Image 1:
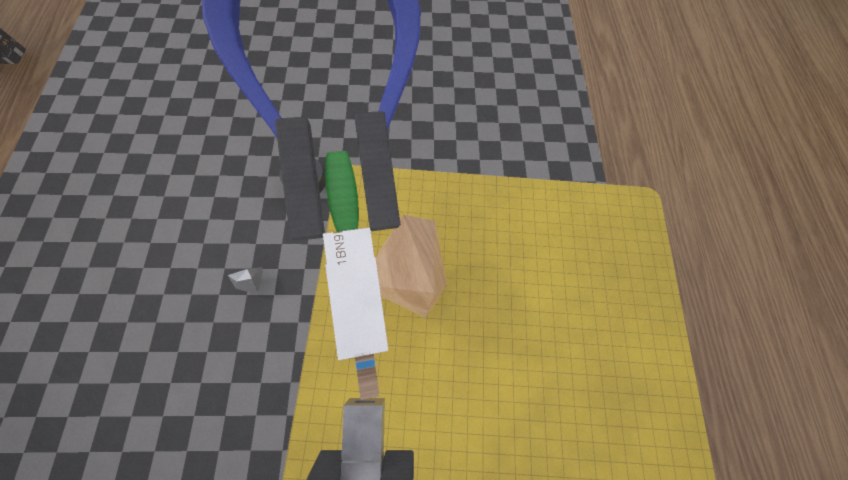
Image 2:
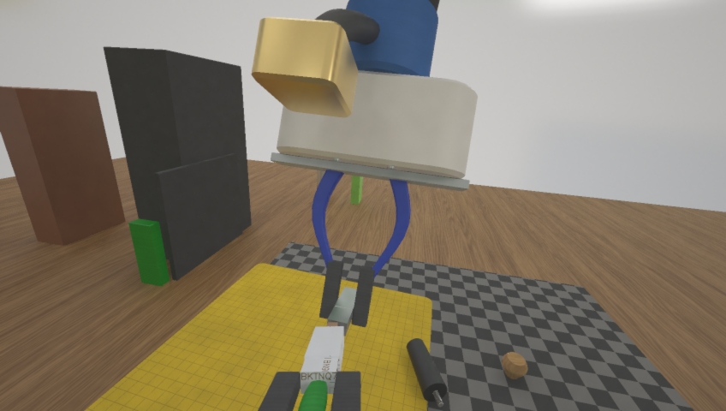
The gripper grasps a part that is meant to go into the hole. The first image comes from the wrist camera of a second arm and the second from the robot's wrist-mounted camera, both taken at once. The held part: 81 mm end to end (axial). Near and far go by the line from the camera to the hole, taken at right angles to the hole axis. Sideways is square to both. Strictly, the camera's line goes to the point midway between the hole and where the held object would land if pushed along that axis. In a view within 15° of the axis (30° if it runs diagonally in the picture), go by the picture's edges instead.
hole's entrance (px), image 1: [365, 401]
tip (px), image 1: [370, 396]
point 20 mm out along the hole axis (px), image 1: [366, 339]
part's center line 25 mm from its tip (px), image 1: [359, 319]
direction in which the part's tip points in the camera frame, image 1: [0.14, 0.99, -0.04]
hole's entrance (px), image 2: [336, 327]
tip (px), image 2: [332, 324]
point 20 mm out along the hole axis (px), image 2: [327, 348]
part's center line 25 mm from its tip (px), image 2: [327, 345]
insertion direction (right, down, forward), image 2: [0.17, -0.16, 0.97]
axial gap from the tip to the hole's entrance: 2.3 mm
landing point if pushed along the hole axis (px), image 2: [333, 322]
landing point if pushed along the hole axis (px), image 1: [369, 404]
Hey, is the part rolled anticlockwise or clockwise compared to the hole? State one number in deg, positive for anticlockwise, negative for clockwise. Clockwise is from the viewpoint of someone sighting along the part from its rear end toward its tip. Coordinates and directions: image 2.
8.9
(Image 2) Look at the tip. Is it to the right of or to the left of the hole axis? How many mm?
2.9 mm left
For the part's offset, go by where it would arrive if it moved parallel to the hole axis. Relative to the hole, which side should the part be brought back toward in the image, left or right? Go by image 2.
Right
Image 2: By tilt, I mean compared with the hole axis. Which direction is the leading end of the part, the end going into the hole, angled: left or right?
left
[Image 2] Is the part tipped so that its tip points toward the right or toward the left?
Its tip points toward the left.
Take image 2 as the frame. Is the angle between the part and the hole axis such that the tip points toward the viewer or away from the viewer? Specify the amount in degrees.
10.3° away
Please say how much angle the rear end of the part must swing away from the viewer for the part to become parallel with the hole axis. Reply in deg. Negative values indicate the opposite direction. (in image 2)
10.3
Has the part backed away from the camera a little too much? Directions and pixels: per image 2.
No
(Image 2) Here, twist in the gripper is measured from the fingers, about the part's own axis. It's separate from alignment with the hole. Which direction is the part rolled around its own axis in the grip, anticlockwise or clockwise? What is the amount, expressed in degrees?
0.0°
